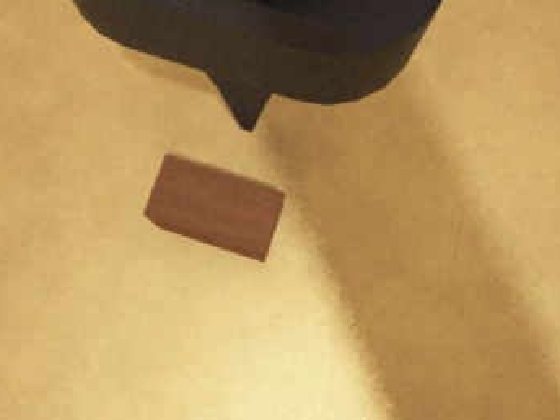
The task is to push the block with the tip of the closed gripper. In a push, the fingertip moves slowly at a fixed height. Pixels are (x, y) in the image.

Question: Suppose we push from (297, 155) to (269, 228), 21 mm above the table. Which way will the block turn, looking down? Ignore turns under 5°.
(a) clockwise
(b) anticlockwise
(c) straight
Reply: a
